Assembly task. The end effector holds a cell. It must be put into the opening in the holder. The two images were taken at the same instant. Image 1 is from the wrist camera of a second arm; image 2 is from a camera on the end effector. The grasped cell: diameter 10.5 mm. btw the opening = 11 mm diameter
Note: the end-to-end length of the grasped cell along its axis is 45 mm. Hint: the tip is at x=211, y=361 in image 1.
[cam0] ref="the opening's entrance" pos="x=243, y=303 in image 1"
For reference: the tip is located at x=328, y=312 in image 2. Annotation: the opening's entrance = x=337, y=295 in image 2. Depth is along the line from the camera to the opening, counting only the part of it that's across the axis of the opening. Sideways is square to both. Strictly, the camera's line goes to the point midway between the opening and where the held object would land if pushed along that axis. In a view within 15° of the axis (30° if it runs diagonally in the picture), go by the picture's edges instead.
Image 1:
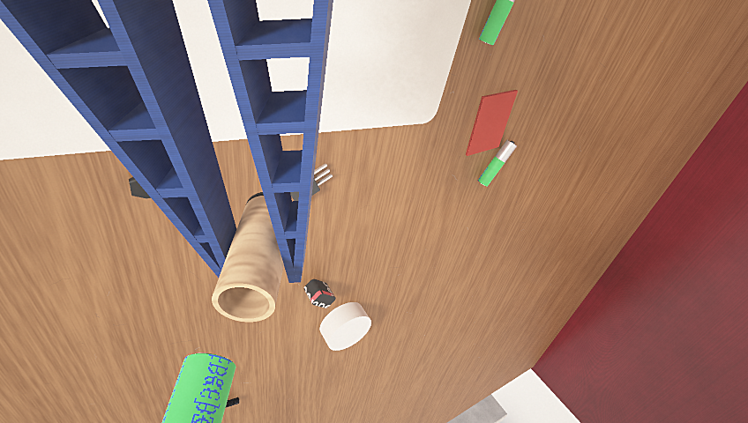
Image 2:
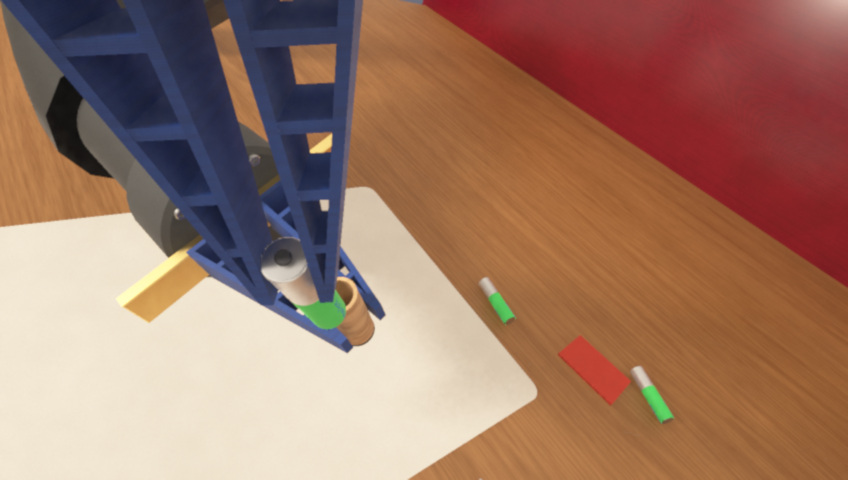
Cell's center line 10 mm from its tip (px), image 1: x=195, y=413
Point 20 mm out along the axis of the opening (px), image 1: x=218, y=394
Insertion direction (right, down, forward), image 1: [-0.03, -0.63, 0.78]
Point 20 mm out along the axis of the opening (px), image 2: x=319, y=266
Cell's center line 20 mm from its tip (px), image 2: x=312, y=292
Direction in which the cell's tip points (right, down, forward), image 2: [0.02, 0.40, 0.91]
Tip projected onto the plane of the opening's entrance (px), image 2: x=336, y=323
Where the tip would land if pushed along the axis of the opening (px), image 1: x=222, y=325
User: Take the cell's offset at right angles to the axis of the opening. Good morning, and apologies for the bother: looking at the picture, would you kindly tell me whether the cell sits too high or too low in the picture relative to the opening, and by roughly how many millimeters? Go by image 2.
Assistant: Too low, by 9.9 mm
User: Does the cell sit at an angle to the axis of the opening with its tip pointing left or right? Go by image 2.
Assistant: Left
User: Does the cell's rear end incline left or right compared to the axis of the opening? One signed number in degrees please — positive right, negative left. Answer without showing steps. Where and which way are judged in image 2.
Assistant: 4
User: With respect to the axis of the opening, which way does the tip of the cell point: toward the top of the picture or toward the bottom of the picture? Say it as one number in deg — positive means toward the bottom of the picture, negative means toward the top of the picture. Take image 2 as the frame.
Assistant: -8
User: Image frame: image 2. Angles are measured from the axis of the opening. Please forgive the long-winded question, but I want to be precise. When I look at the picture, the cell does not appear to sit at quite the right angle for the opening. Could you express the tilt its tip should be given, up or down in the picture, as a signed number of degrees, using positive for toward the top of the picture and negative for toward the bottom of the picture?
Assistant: -8°
